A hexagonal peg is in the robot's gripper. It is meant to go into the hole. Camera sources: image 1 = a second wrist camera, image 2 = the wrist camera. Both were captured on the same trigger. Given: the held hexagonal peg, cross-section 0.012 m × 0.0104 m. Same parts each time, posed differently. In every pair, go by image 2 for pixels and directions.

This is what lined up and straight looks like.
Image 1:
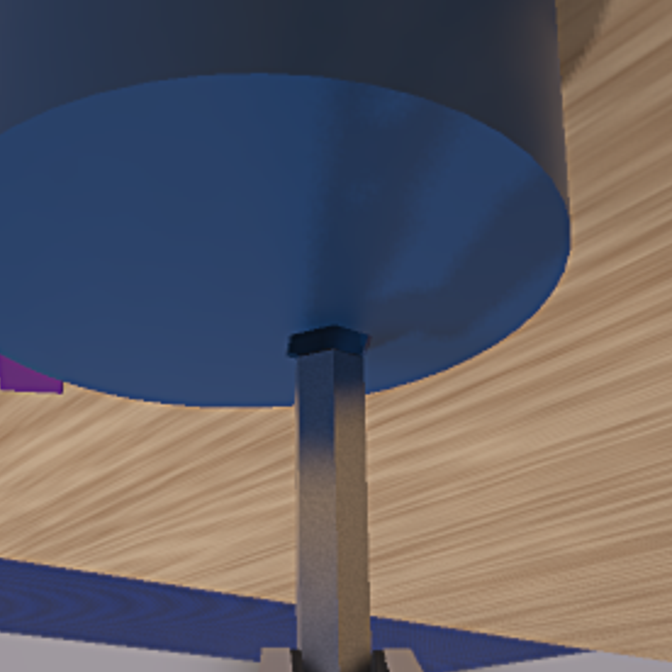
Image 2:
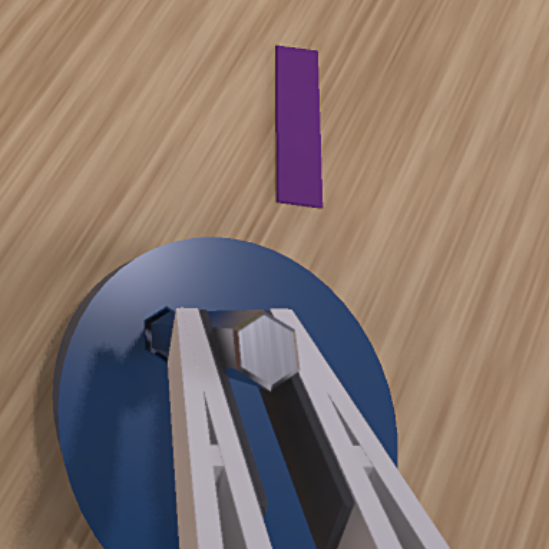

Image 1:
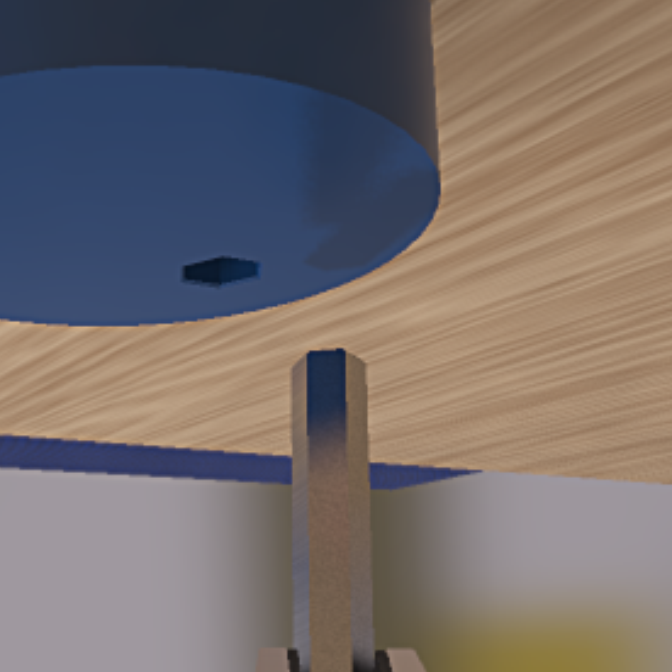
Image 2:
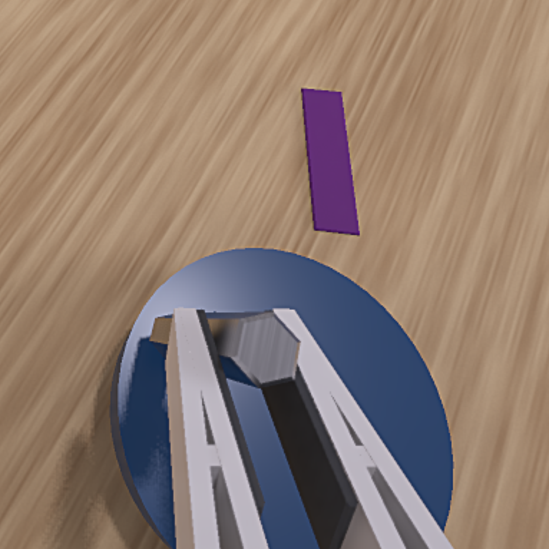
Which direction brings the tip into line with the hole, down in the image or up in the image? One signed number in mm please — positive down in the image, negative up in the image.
-1
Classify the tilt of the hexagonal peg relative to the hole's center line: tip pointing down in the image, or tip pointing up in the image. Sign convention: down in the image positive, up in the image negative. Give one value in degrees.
-10
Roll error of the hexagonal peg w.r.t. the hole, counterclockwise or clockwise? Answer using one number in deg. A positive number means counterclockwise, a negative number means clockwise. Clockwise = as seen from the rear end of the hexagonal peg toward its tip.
-18
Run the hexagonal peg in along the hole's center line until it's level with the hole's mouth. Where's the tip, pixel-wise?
(162,344)
